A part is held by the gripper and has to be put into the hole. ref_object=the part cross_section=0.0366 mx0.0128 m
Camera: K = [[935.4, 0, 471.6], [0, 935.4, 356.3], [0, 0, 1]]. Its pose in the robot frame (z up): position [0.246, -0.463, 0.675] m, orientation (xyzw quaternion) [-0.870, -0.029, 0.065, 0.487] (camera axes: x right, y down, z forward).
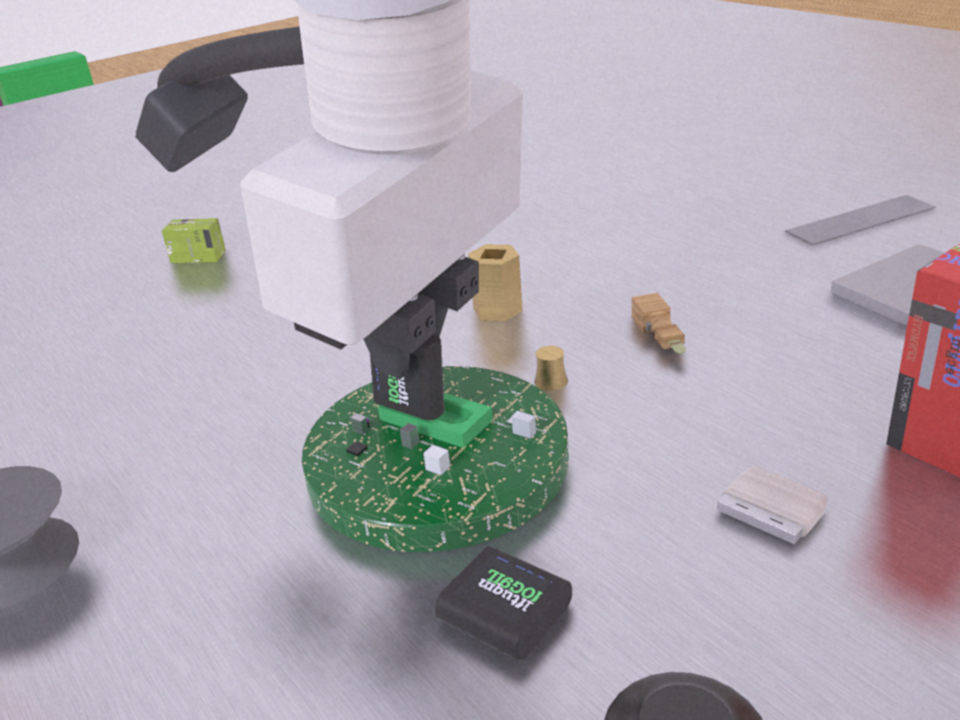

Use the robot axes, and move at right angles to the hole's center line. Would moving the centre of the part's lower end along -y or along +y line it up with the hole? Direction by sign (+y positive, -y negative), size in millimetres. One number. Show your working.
Move right ≈ 11.6 mm, along [0.97, 0.23, 0.00]
Move to the far side ≈ -1.8 mm, along [-0.23, 0.97, 0.00]
y: 11.6 × 0.23 + -1.8 × 0.97 = 0.9 mm
Answer: 0.9
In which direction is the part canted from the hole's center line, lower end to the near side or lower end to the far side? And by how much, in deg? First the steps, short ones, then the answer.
Lower end at (408, 406)
10 mm back along its center line: (407, 387)
If it were straight, that would be at (405, 388)
The difference has a component of 0.9 px to the far side
At about 1.19 px/mm, that's 0.9 / 1.19 = 0.8 mm
Its upper end leans asin(0.8 / 10) = 5° that way, so its lower end points to the near side
Answer: 5° to the near side
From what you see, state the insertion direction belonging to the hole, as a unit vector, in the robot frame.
[0.00, 0.00, -1.00]
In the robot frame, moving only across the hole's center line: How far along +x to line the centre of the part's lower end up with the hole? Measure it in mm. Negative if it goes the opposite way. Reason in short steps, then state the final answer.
Move right ≈ 11.6 mm, along [0.97, 0.23, 0.00]
Move to the far side ≈ -1.8 mm, along [-0.23, 0.97, 0.00]
x: 11.6 × 0.97 + -1.8 × -0.23 = 11.7 mm
Answer: 11.7
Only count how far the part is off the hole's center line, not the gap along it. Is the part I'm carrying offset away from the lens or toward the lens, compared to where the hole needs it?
It's offset away from the lens.
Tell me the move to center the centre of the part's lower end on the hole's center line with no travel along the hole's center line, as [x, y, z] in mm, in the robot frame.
[11.7, 0.9, 0.0]
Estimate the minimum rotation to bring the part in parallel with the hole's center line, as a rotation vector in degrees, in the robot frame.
[5, -3, 0]
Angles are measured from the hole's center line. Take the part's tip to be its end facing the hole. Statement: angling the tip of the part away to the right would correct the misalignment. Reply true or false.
true
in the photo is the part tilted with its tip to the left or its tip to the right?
left
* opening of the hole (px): (434, 407)
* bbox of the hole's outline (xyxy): [398, 391, 471, 422]
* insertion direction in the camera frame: [0.08, 0.85, 0.52]
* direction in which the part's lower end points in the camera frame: [0.02, 0.89, 0.45]
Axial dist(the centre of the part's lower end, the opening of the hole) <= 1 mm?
yes
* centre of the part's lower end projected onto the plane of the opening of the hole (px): (408, 408)
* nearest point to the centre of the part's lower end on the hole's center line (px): (434, 405)
